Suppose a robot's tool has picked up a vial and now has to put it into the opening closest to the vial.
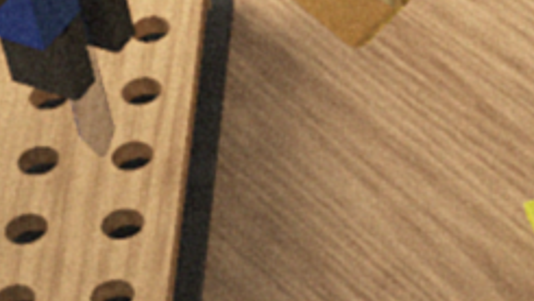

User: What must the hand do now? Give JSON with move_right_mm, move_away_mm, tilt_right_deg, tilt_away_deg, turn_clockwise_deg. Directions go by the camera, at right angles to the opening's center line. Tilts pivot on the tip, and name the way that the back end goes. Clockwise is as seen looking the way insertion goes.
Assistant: {"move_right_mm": 0.3, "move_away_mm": 0.7, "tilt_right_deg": 0, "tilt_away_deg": 0, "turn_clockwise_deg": 0}
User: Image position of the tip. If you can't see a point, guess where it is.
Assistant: [102, 154]
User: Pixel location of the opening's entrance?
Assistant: [122, 224]
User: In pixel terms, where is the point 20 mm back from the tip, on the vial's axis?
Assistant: [88, 98]
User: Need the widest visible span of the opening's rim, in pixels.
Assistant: 45 px
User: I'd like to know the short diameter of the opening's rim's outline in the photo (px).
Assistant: 31 px
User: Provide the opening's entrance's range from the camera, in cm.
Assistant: 69.4 cm
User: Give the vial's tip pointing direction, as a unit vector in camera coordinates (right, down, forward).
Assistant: [0.06, 0.67, 0.74]
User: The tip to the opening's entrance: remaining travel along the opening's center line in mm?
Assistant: 27 mm
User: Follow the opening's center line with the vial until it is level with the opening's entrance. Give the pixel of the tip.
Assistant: [122, 226]
